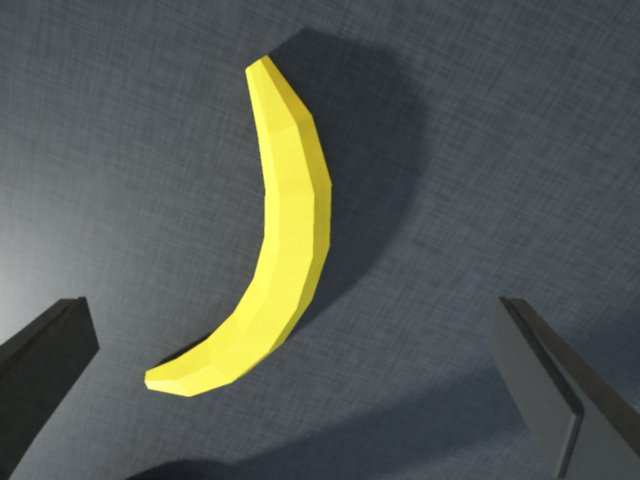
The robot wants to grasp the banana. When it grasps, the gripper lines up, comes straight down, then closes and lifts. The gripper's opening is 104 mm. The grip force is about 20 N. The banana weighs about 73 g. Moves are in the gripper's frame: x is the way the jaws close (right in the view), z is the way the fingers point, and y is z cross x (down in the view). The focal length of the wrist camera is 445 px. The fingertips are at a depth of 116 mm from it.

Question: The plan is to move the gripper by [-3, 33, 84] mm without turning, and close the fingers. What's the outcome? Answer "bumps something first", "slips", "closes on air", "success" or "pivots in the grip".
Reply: success

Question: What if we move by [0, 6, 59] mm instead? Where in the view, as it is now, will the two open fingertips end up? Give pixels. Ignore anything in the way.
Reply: [170, 246] and [438, 245]

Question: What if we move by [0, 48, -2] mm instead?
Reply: [126, 456] and [470, 459]

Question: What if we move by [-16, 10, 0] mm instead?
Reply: [46, 353] and [428, 354]

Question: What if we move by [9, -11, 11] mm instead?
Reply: [138, 264] and [519, 263]

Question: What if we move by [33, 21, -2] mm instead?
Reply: [223, 389] and [603, 391]

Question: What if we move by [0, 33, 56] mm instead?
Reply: [177, 308] and [433, 308]

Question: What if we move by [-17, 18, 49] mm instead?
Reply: [121, 285] and [395, 285]
